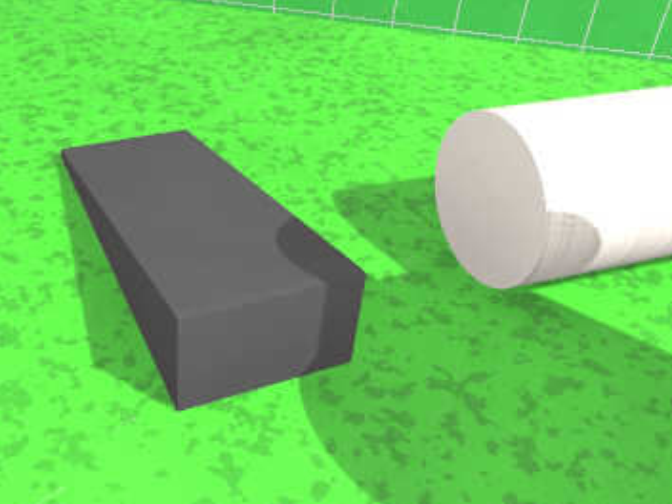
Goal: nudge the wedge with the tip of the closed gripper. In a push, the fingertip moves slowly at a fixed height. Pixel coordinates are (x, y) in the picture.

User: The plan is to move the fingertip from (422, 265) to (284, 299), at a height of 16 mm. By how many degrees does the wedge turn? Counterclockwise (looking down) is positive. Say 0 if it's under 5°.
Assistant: -17
